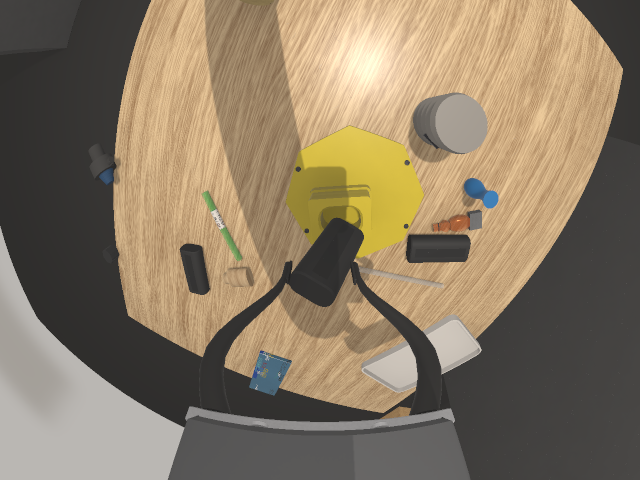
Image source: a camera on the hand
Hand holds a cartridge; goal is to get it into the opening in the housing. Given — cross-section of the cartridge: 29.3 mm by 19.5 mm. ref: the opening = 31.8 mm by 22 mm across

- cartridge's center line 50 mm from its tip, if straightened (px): (344, 268)
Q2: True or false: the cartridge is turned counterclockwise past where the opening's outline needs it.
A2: False
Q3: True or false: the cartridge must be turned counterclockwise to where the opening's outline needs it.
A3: True
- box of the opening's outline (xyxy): [320, 207, 360, 234]
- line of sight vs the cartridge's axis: 36°
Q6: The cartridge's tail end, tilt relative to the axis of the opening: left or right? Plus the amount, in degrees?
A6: left, 16°
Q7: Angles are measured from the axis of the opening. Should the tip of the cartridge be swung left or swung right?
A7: It should be swung left.
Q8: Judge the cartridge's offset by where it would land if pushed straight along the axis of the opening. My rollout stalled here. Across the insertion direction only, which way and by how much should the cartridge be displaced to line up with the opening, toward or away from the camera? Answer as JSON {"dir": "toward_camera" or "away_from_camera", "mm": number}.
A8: {"dir": "toward_camera", "mm": 6}
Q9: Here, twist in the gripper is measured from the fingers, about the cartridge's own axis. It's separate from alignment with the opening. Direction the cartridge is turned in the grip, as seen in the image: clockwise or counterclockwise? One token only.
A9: clockwise
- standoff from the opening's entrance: 7 mm
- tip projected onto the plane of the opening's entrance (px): (346, 228)
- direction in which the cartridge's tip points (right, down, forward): [0.38, -0.53, 0.76]
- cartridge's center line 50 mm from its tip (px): (321, 273)
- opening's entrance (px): (340, 221)
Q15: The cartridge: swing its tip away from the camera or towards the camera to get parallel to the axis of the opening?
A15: away
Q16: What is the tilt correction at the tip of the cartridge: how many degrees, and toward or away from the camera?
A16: 7° away from the camera
